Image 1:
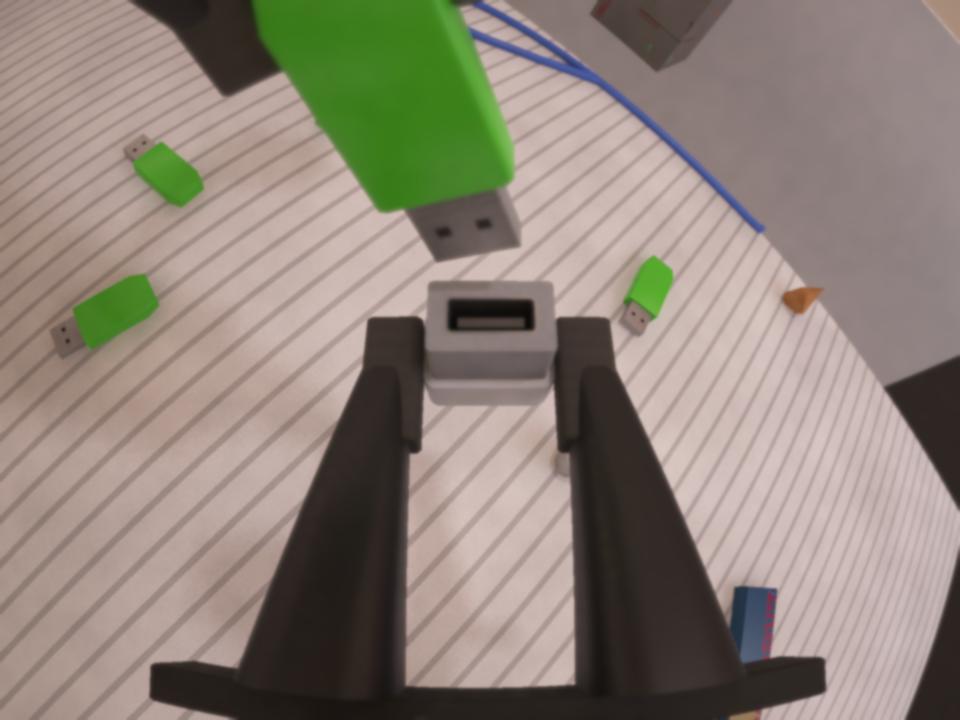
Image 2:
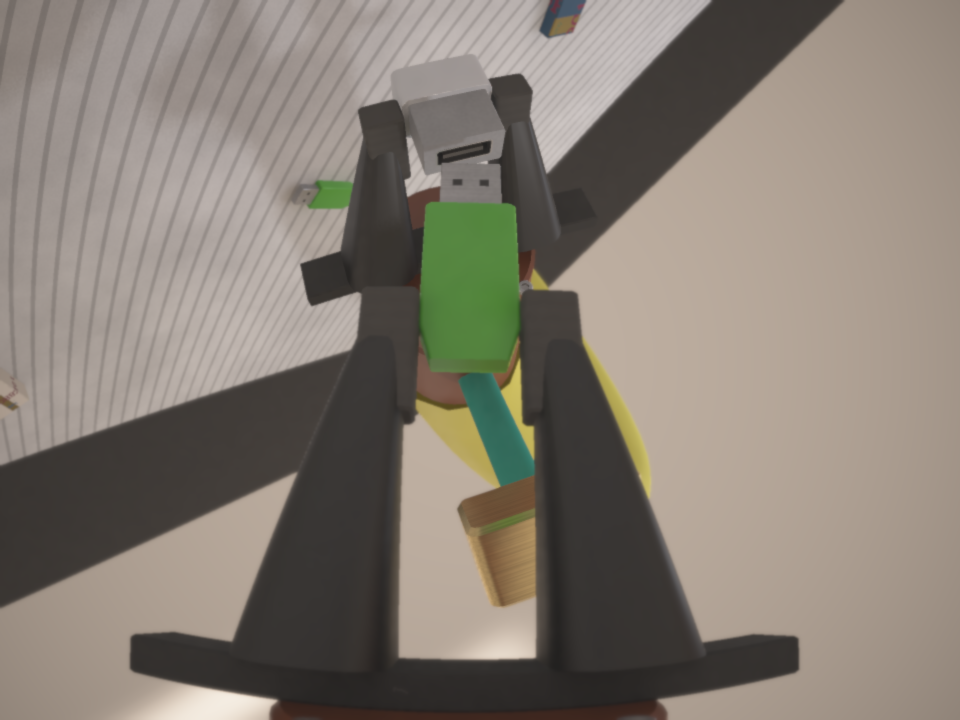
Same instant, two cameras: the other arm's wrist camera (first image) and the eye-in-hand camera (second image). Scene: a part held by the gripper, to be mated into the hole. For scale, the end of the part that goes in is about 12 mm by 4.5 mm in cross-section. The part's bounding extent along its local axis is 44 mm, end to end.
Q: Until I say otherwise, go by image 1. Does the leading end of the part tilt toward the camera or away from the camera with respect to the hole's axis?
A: toward
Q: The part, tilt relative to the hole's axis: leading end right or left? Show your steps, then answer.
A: Leading end at (478, 243)
30 mm back along its center line: (382, 57)
If it were straight, that would be at (480, 70)
The difference has a component of 104.1 px left
At about 10.57 px/mm, that's 104.1 / 10.57 = 9.8 mm
Its back end leans asin(9.8 / 30) = 19° that way, so its leading end points right
Answer: right
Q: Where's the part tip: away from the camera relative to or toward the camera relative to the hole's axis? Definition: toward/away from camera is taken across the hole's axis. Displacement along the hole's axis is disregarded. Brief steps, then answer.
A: Image 1: leading end at (478, 243), hole at (491, 314)
Image 2: leading end at (470, 169), hole at (464, 152)
Let g be the gap along the axis, d the offset away from image 1's camera, and s the offset to the right in image 1
s ≈ -2.1 mm
In image 1 it looks 9.5 mm out along the axis: 0.42 g + 0.91 d + 0.03 s = 9.5
In image 2 it looks 3.9 mm out along the axis: 0.83 g - 0.53 d + 0.16 s = 3.9
Solving: g = 9.1 mm, d = 6.3 mm
Answer: away
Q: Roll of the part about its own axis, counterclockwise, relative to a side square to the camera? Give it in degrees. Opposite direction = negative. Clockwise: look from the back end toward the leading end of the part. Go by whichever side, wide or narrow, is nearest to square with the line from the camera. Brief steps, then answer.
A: Across its leading end, its midline runs from (437, 251) to (522, 235)
Square to the camera, that would run from (439, 263) to (518, 224)
So it's rolled about 21° clockwise
Answer: -21
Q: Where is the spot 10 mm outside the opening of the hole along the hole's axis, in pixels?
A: (493, 282)
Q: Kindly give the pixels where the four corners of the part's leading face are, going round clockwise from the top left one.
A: (438, 239), (521, 223), (522, 248), (436, 264)
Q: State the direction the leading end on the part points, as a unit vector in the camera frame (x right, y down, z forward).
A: [0.32, 0.47, 0.82]
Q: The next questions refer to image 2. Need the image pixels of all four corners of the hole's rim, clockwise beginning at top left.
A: (437, 152), (491, 139), (490, 153), (437, 165)
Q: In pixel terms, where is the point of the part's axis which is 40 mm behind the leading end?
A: (469, 342)
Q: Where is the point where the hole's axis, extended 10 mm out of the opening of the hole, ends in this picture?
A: (478, 187)
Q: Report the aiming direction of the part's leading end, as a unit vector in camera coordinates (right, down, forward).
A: [0.00, -0.91, 0.41]
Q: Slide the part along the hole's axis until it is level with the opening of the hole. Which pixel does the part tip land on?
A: (457, 137)
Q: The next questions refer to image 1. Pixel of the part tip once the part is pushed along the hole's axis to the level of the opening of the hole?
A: (478, 276)
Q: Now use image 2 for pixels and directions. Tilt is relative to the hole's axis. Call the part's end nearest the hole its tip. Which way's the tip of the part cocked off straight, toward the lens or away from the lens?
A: Away
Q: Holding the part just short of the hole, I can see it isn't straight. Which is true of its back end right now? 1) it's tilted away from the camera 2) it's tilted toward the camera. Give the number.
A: 2
